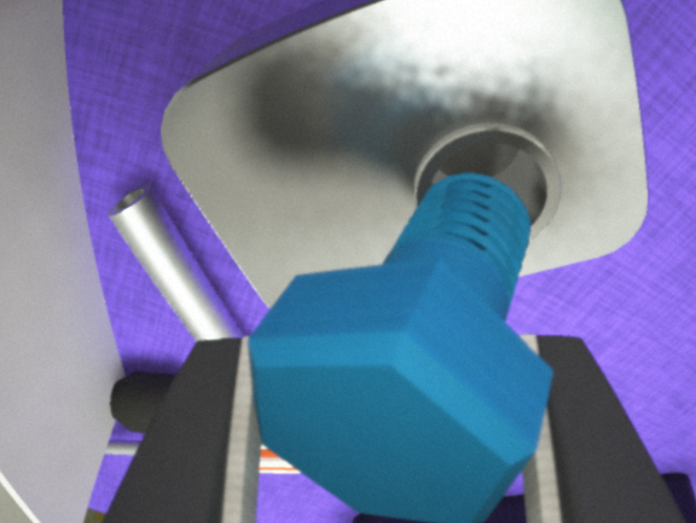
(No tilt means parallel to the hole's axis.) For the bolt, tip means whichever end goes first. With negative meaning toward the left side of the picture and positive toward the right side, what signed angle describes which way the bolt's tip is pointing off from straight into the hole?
+19°

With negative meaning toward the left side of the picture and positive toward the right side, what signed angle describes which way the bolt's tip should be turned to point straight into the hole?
-19°

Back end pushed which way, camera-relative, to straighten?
Away from the camera.

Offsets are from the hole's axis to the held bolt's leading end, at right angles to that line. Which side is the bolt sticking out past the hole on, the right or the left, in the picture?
left

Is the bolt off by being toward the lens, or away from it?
Away from the lens, 1.8 mm.

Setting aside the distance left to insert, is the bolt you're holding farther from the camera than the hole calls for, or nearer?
Farther

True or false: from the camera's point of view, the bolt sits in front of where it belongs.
False
